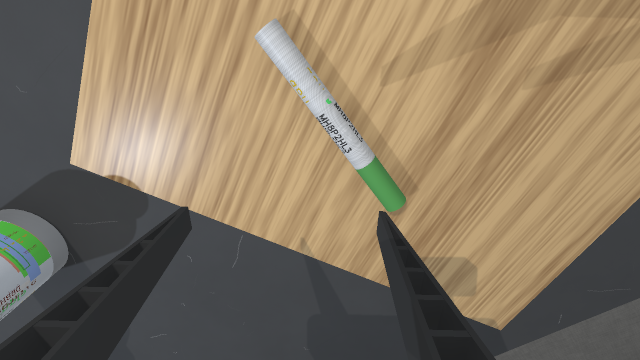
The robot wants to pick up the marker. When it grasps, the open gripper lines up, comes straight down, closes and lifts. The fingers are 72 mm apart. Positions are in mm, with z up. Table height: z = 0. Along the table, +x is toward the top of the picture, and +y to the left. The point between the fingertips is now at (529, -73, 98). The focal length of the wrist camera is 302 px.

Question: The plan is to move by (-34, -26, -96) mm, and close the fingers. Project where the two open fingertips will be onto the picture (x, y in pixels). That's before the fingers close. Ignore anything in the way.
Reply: (287, 188) and (387, 190)

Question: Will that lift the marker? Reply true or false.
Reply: false

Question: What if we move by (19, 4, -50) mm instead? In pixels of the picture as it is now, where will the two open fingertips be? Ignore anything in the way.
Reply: (215, 132) and (357, 136)
